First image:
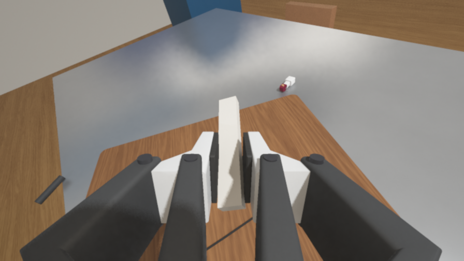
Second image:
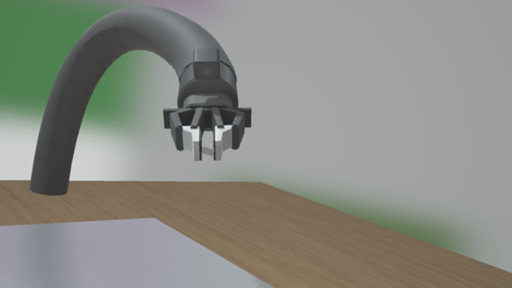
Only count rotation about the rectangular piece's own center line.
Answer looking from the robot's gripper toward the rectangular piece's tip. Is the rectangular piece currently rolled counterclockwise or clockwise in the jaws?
counterclockwise

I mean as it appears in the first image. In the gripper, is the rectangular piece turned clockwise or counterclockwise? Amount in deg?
counterclockwise, 19 degrees

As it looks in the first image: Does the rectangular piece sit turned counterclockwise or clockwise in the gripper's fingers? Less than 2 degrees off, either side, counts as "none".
counterclockwise

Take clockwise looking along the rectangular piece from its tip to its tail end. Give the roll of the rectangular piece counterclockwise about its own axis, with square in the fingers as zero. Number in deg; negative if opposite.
-19
